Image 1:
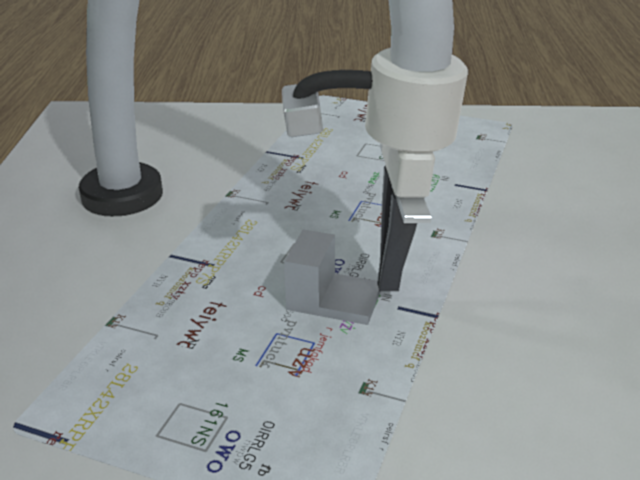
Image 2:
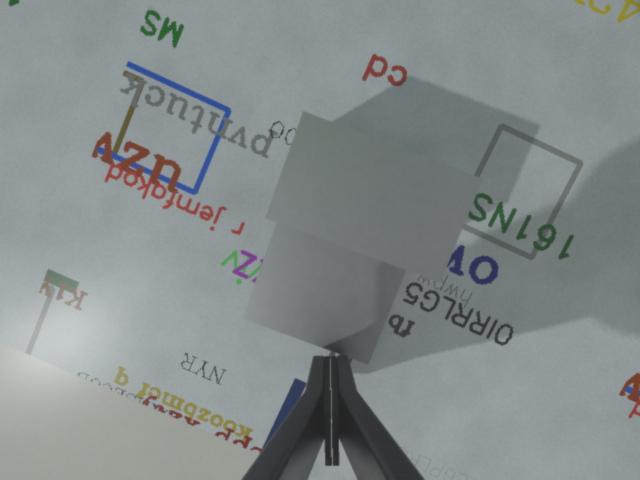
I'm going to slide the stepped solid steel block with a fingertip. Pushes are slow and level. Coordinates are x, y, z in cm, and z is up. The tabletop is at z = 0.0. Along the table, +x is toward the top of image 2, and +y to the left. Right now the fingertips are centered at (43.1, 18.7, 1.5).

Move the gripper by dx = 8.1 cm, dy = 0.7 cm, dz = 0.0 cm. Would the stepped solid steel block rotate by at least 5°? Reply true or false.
true
